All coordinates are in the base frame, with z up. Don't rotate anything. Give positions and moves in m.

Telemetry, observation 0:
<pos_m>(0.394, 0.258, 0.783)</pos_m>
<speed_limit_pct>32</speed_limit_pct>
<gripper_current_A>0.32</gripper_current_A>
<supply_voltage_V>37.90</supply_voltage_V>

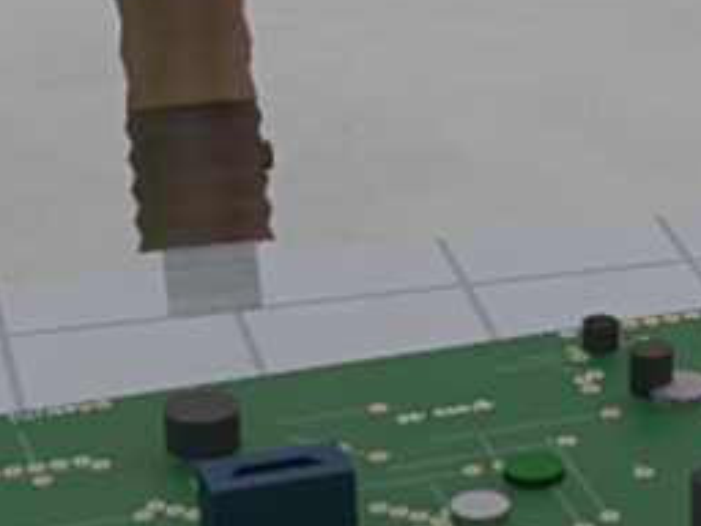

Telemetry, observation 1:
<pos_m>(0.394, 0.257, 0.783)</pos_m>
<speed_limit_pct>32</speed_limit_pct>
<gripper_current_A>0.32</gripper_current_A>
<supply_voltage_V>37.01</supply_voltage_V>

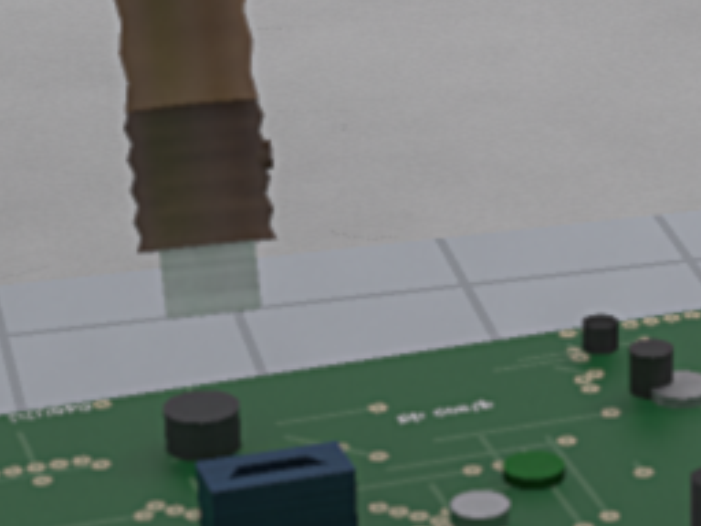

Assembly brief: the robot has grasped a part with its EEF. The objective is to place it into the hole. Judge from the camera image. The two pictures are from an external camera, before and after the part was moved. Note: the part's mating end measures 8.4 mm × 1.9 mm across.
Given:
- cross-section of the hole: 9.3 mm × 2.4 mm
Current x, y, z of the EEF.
(0.394, 0.257, 0.783)
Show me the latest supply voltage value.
37.01 V
